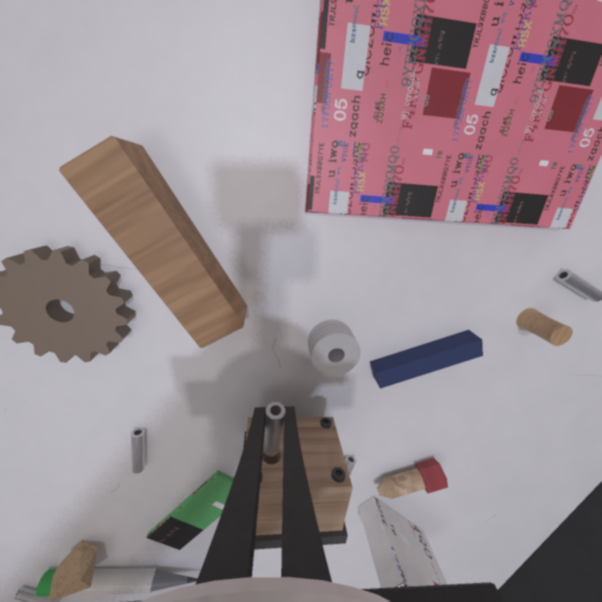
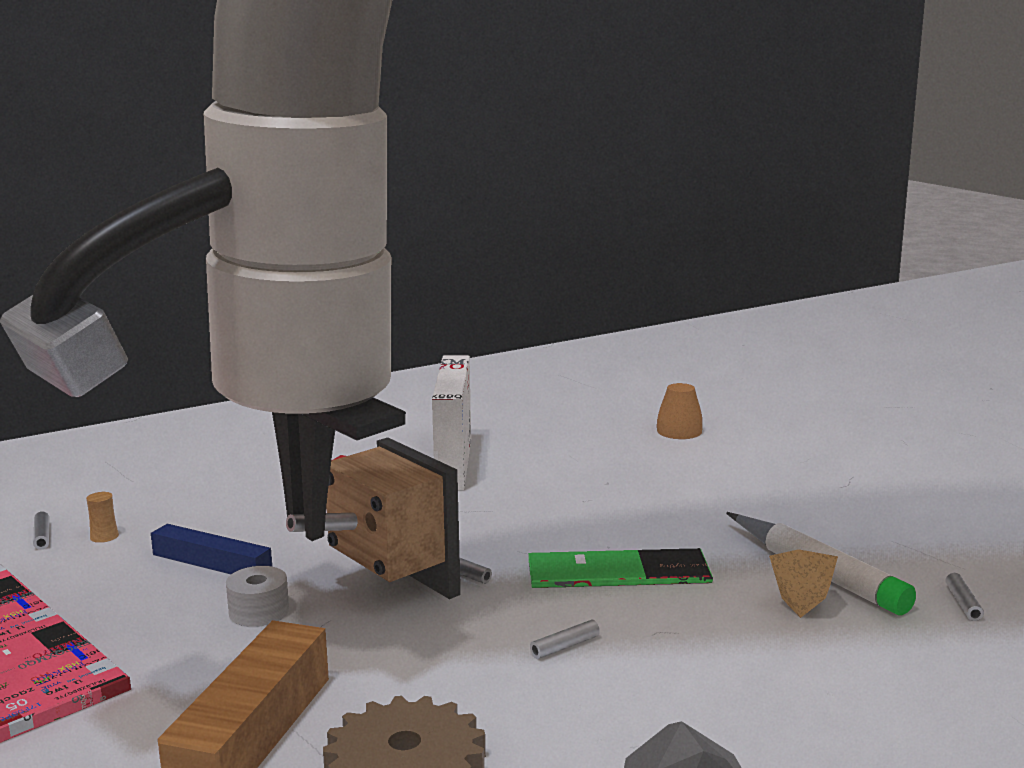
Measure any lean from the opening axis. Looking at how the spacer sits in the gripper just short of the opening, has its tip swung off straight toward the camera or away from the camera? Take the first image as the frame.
Its tip has swung 15.8° away from the camera.
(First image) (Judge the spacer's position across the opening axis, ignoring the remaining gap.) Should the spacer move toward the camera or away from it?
away
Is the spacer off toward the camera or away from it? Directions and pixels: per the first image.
toward
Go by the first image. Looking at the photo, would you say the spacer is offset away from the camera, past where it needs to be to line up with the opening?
No
